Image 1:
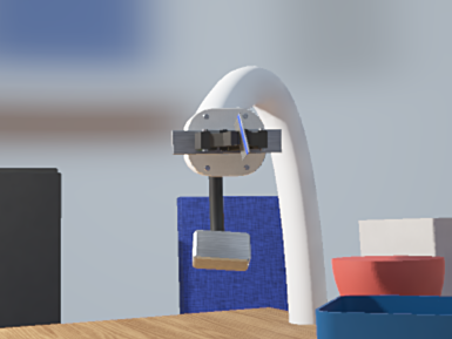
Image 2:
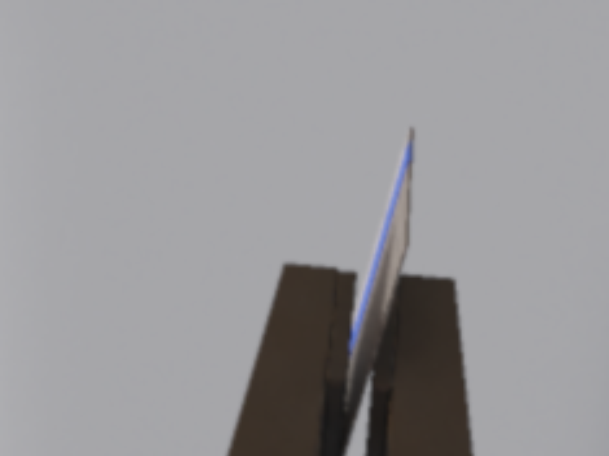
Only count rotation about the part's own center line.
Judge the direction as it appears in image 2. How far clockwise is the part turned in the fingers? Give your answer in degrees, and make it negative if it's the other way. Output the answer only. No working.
10
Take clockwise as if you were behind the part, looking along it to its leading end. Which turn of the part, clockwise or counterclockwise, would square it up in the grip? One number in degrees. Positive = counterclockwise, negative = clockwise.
10
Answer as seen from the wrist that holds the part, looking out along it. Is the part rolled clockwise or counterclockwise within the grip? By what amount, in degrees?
10° clockwise
